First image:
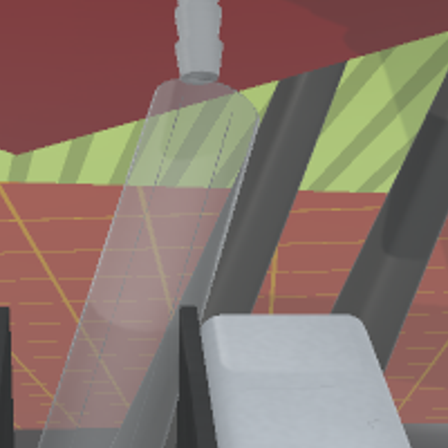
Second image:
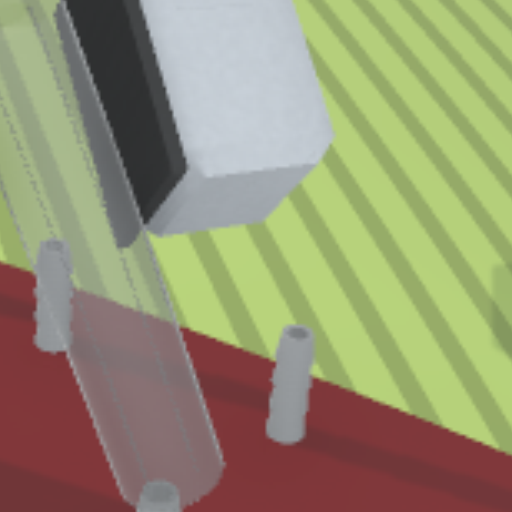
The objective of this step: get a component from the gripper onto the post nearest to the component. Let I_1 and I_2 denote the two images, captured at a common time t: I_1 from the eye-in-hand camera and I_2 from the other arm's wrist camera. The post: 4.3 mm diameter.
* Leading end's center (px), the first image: (207, 106)
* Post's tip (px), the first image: (199, 78)
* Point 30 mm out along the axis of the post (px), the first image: (207, 412)
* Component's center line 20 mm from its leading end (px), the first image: (145, 304)
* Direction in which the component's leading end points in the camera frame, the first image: [0.30, -0.88, 0.36]
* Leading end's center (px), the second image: (172, 477)
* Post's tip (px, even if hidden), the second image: (160, 492)
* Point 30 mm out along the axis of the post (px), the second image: (180, 209)
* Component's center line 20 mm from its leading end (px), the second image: (106, 295)
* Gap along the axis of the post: 2.3 mm
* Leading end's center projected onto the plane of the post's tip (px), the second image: (170, 496)
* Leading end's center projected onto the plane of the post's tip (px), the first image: (206, 81)
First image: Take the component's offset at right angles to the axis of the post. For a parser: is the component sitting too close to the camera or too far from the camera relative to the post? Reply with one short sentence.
It is too far from the camera.
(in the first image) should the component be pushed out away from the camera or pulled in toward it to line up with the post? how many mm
pulled in toward the camera, 1.0 mm
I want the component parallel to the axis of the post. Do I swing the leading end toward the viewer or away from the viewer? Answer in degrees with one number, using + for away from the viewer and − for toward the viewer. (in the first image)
-11
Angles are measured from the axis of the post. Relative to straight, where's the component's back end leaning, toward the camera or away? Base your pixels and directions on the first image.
It's leaning toward the camera.
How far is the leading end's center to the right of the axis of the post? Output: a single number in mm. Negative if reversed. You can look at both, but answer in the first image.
0.6
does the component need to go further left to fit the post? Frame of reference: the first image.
yes
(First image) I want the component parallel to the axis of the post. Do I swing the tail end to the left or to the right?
Right
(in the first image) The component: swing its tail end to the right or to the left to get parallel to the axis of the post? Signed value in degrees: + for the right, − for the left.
16
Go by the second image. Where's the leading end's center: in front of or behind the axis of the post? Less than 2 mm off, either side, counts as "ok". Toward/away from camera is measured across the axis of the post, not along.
ok
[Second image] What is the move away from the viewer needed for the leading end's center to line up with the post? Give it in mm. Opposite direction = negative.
0.6
